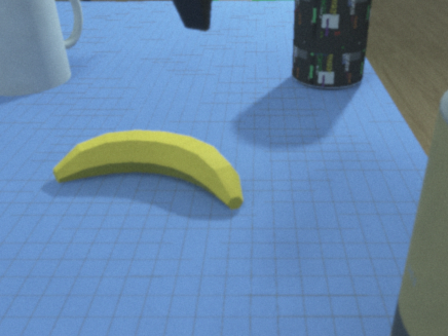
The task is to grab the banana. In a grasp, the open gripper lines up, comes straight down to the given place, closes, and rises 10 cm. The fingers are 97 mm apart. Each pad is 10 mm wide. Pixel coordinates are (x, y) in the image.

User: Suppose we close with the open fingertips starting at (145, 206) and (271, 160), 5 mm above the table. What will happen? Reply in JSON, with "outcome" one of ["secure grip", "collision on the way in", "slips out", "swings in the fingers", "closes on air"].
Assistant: {"outcome": "secure grip"}
